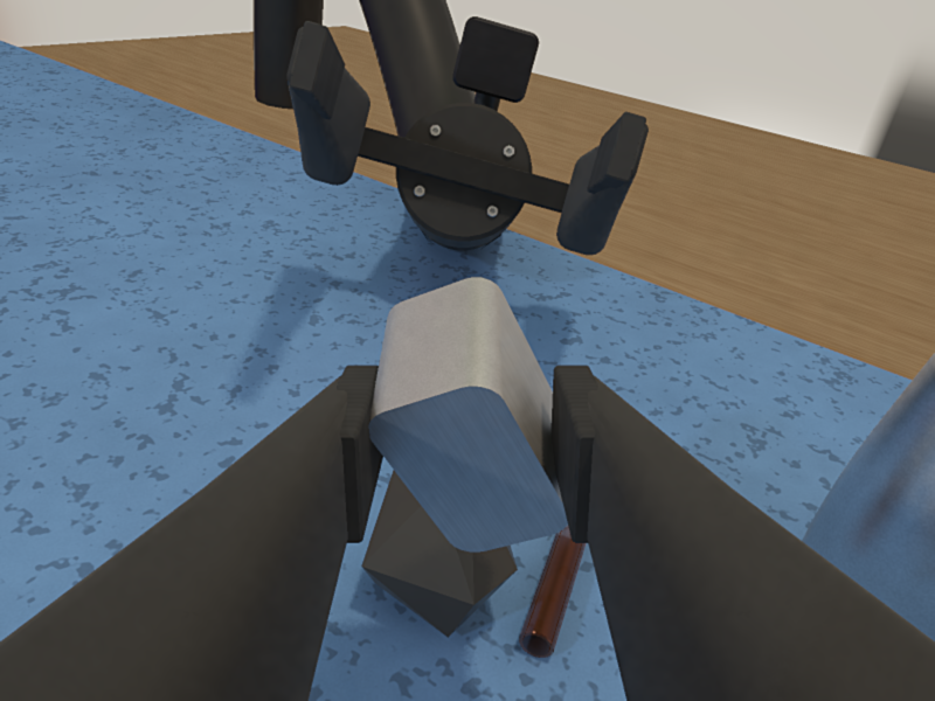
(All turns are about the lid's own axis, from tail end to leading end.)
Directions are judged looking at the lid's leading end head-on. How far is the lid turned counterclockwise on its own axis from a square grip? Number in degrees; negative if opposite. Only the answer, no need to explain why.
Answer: -24

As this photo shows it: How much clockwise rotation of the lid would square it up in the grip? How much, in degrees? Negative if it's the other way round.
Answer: 24

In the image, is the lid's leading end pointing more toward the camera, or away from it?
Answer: away
